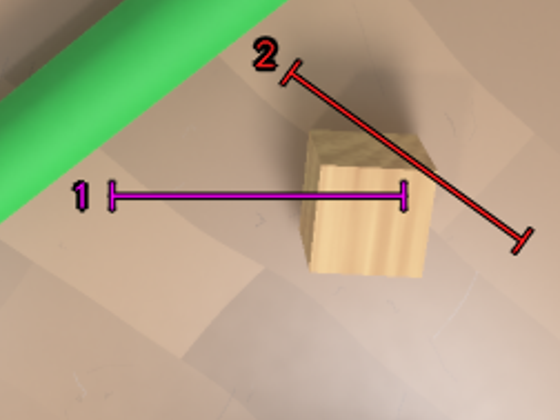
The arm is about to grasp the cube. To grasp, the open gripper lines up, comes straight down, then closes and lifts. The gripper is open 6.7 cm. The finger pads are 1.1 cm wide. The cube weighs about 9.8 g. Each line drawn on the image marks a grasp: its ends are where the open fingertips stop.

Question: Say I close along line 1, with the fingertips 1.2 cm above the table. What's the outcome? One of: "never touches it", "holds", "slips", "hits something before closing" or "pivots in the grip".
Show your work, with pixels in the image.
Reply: Open fingertips: (112, 195) and (403, 196)
Way in: a finger hits the cube at (417, 195).
Answer: hits something before closing
